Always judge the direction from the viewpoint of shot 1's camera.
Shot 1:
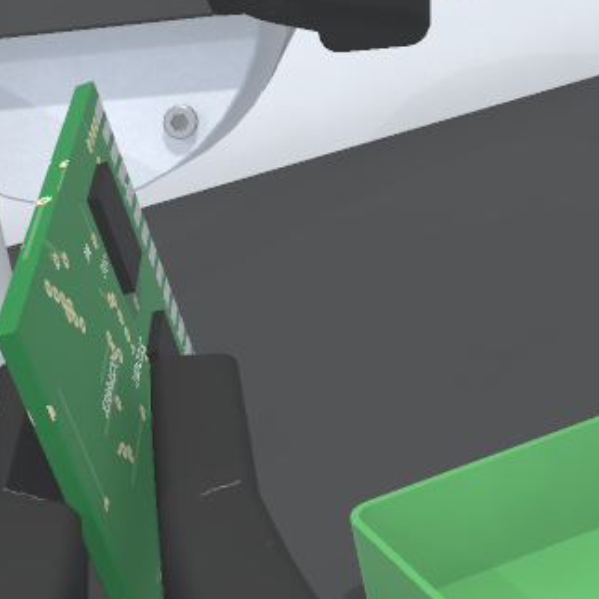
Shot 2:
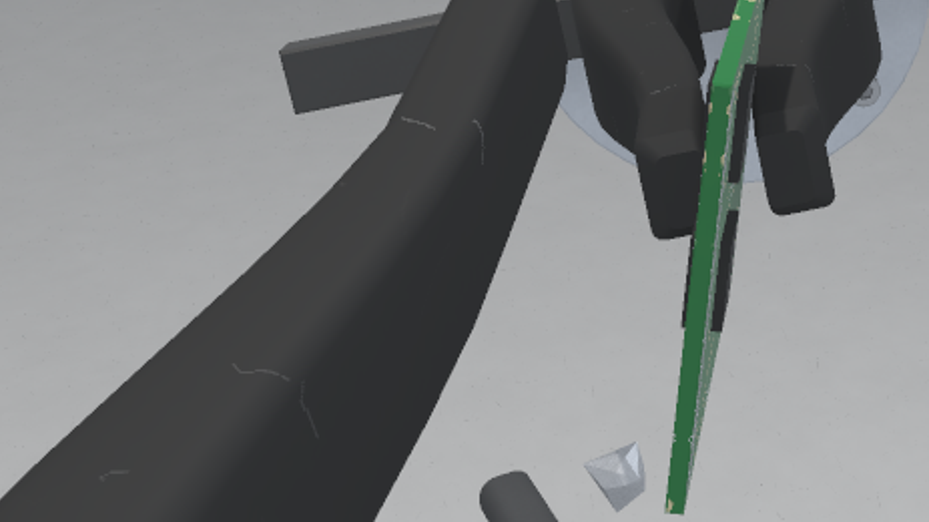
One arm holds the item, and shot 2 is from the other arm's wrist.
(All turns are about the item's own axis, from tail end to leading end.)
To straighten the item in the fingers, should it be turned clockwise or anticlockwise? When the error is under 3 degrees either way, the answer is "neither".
clockwise
